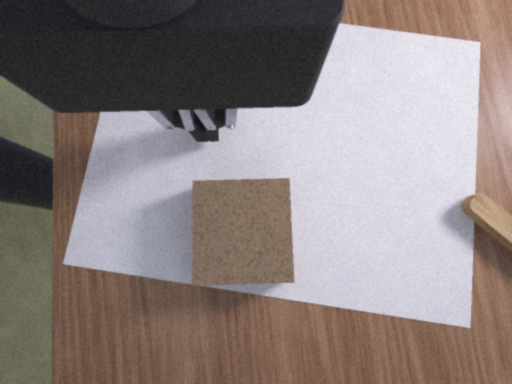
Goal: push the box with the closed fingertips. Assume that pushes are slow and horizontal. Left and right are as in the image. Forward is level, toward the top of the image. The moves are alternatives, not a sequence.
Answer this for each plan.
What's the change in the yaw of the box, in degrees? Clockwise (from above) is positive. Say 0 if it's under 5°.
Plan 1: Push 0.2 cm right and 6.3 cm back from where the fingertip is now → -14
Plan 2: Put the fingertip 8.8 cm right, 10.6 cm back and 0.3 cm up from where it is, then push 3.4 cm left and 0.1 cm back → 8
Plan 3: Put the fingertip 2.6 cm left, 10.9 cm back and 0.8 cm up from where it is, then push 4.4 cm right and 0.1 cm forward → -12
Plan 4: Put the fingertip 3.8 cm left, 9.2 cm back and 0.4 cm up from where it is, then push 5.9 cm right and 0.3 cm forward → 0
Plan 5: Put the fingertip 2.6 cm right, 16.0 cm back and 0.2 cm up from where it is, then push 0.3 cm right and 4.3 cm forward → 0
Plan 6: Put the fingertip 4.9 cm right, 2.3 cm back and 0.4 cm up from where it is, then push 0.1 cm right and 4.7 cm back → 12
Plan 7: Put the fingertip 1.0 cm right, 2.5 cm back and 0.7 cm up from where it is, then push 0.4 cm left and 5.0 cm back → -21
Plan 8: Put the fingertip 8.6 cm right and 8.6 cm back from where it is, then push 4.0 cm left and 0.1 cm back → 0
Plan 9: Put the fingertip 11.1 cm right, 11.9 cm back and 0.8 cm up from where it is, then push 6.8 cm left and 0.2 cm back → 25
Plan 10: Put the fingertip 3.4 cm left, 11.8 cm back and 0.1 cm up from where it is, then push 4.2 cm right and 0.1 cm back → -15
